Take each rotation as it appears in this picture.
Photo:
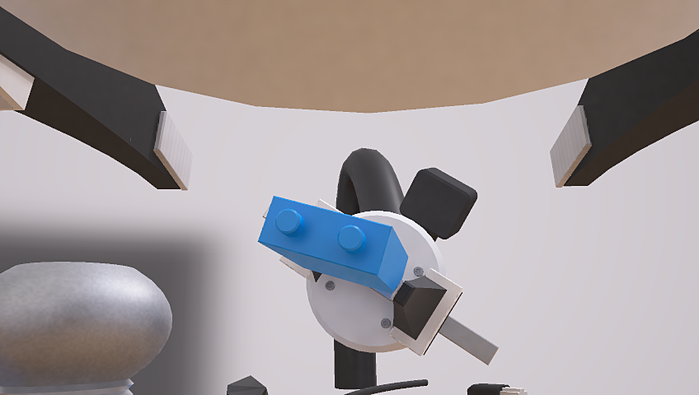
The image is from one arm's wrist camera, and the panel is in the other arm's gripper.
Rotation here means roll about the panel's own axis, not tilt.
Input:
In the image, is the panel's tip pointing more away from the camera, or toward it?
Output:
toward

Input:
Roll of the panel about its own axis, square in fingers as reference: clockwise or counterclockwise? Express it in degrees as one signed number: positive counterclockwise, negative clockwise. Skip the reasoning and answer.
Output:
+17
